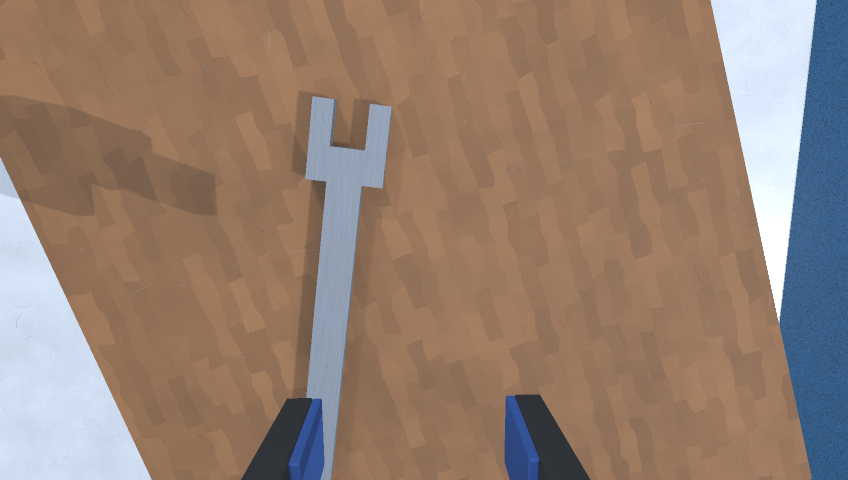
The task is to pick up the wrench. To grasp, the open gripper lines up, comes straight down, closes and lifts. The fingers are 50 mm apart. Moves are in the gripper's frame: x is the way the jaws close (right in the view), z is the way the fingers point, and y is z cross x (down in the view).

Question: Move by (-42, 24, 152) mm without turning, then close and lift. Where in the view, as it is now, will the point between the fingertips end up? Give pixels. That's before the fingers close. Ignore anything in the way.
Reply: (337, 326)

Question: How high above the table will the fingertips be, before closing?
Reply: 6 mm

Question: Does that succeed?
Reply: Yes.

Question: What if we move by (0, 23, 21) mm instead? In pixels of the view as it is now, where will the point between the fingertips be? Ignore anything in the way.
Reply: (414, 460)

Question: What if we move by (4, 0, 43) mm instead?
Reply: (426, 365)

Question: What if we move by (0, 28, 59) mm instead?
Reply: (414, 416)

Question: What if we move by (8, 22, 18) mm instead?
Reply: (438, 464)
